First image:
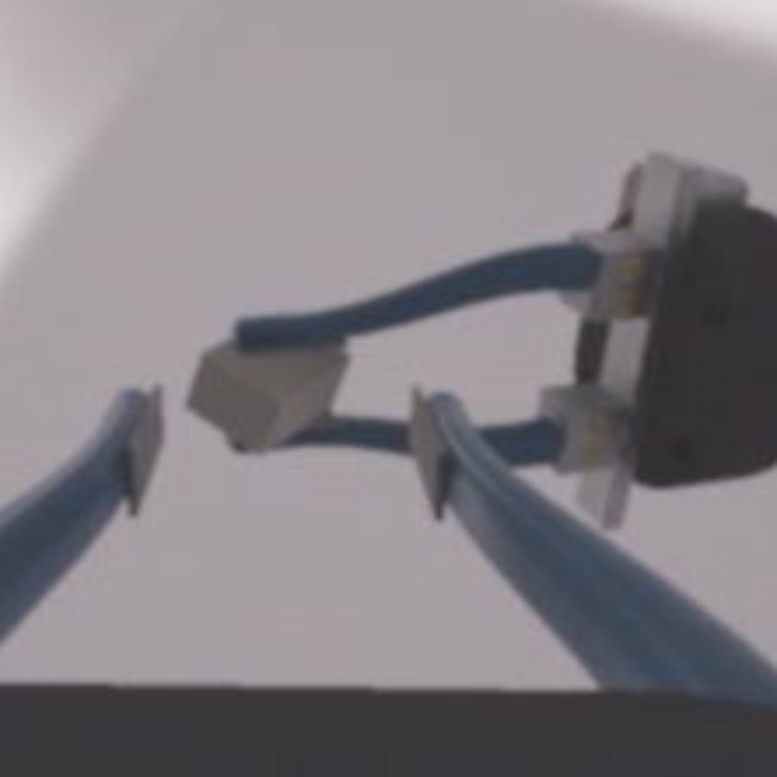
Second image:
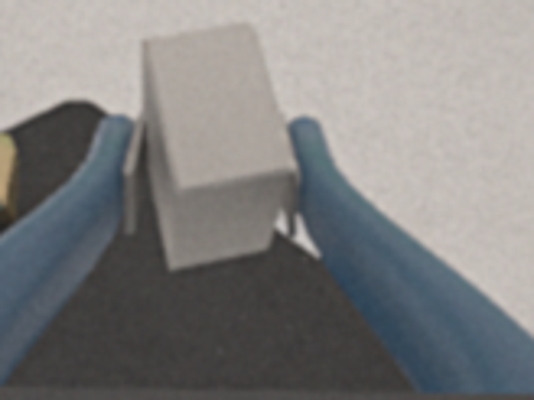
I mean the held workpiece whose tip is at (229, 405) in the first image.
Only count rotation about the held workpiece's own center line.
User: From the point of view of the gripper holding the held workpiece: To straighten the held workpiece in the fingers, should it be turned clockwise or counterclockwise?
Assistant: Clockwise
